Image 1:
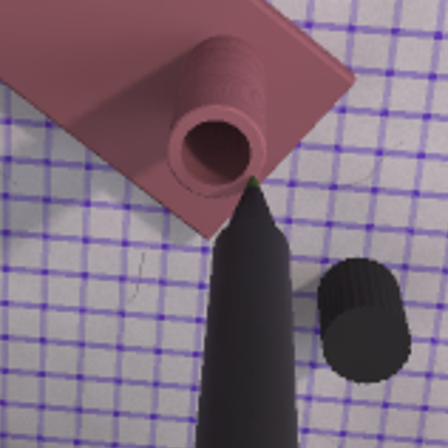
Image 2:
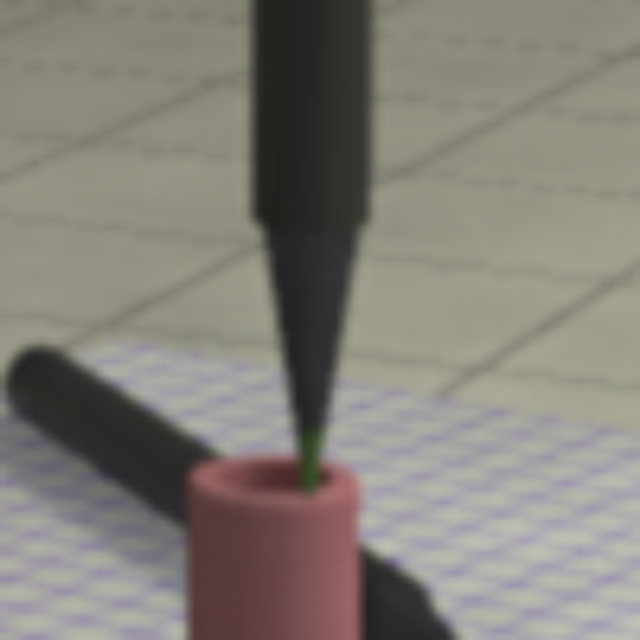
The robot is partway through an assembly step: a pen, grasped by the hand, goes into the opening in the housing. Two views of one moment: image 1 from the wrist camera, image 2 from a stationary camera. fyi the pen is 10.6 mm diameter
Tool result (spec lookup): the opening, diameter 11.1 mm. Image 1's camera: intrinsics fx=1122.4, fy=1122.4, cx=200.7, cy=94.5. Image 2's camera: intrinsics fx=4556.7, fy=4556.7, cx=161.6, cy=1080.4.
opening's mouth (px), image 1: (215, 153)
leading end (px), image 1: (253, 178)
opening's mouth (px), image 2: (274, 477)
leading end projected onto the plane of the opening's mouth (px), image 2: (309, 497)
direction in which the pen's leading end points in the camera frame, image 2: [0.01, 0.91, 0.41]
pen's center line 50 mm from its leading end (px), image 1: (248, 354)
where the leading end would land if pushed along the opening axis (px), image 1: (253, 178)
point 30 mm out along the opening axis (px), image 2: (279, 147)
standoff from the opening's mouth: 0.2 mm

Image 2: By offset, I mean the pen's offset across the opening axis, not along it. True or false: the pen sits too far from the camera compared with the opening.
False

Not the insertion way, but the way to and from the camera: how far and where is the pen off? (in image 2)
6.5 mm too close to the camera
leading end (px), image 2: (309, 495)

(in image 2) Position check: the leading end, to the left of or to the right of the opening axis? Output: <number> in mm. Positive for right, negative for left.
3.2
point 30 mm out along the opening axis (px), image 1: (206, 237)
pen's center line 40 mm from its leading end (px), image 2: (312, 47)
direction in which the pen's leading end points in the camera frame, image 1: [0.05, -0.34, 0.94]

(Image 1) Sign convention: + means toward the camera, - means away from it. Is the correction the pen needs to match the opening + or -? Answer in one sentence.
The correction is +.

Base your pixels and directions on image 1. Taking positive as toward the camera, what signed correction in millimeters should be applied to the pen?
+3.8 mm

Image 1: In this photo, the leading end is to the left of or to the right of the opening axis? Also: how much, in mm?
right, 6.2 mm

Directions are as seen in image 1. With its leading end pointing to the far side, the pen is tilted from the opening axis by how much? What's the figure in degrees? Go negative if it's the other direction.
-1
